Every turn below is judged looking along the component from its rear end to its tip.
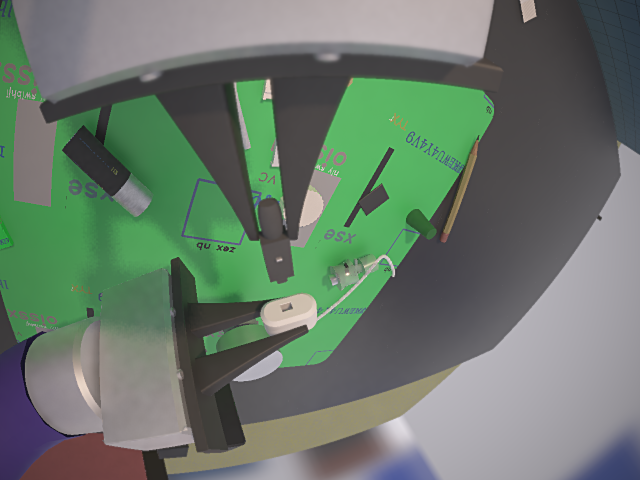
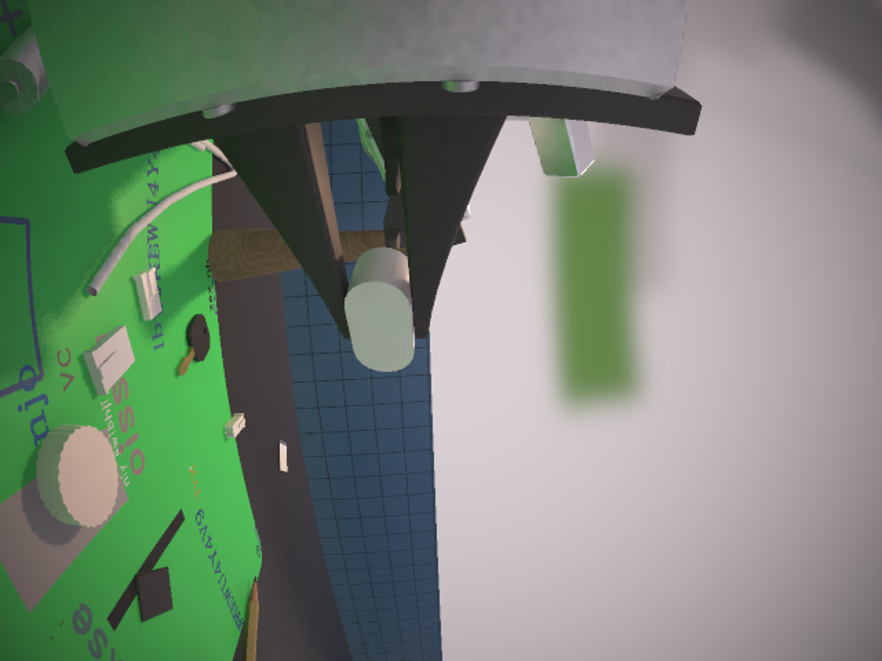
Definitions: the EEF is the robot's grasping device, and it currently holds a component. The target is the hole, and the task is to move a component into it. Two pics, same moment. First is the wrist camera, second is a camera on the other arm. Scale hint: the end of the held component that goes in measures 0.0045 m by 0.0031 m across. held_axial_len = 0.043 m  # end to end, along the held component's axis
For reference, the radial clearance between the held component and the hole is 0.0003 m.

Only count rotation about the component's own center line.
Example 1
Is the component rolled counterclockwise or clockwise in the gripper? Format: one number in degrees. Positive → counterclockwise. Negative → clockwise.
+18
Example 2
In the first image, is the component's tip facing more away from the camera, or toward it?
Away
